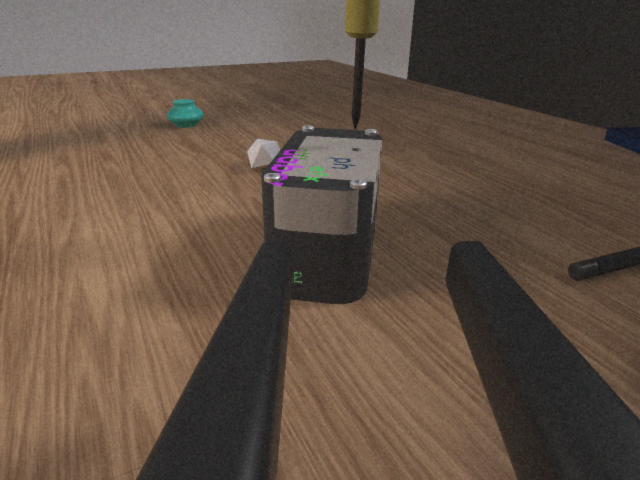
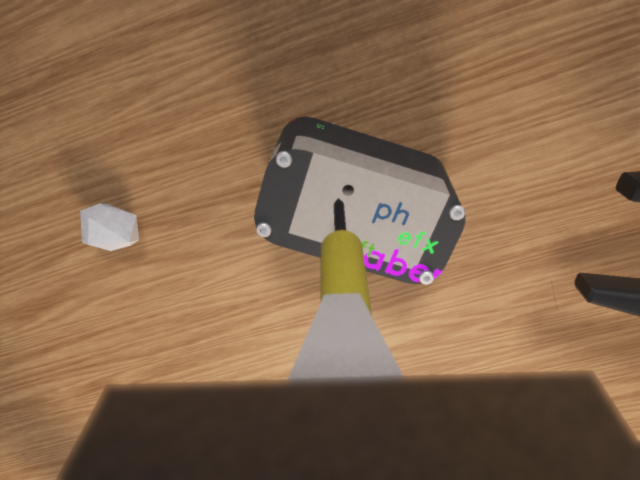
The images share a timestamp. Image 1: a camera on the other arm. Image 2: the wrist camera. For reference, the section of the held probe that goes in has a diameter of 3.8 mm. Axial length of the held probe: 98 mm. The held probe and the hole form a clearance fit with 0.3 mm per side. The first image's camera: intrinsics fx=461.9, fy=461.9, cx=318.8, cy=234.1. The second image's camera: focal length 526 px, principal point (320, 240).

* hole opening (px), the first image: (356, 149)
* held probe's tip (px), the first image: (355, 129)
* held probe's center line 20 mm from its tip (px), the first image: (358, 80)
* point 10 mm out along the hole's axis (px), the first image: (357, 126)
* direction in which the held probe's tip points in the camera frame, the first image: [-0.02, 0.86, 0.50]
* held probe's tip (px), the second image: (338, 198)
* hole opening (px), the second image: (348, 190)
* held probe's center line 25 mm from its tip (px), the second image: (340, 229)
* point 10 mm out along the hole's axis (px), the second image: (348, 200)
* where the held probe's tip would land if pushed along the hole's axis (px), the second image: (338, 190)
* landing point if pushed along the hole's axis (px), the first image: (354, 147)
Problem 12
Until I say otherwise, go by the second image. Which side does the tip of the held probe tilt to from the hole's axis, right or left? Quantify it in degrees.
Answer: 3 degrees left
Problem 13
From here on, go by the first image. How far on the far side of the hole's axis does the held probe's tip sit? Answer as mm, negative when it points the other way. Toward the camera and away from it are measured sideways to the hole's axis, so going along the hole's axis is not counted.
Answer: 3.4
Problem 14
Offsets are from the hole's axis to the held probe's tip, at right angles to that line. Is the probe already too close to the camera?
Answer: No
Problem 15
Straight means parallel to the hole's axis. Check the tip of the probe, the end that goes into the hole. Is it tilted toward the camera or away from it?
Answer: Away from it
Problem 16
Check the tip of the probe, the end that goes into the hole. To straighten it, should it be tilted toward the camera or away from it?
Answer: Toward the camera
